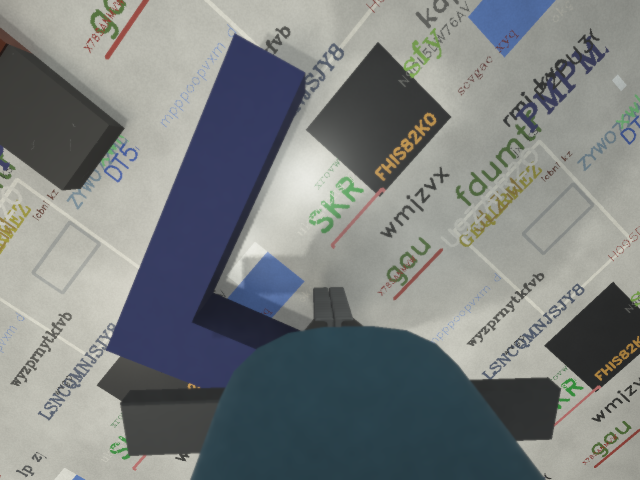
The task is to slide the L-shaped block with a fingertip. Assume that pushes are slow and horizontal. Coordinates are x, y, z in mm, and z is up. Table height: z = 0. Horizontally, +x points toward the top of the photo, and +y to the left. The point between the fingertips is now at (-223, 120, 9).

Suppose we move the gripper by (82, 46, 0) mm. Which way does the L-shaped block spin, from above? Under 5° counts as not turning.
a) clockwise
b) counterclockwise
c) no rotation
b

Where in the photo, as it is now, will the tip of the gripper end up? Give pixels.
(221, 134)

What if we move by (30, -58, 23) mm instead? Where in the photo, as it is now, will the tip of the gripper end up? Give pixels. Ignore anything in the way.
(473, 263)
